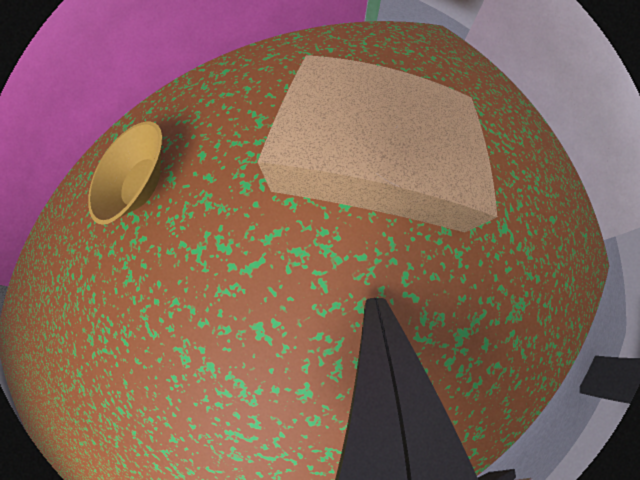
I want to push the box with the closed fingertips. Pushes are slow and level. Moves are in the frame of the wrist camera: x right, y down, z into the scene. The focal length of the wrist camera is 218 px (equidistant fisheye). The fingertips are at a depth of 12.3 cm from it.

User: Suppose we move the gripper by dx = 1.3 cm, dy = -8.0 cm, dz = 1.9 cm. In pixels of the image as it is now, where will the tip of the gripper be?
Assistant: (385, 174)

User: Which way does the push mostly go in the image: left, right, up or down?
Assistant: up

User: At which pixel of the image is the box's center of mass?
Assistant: (388, 129)

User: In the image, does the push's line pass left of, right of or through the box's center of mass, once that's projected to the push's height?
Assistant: Through it

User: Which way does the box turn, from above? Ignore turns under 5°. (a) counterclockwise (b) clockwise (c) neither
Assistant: c
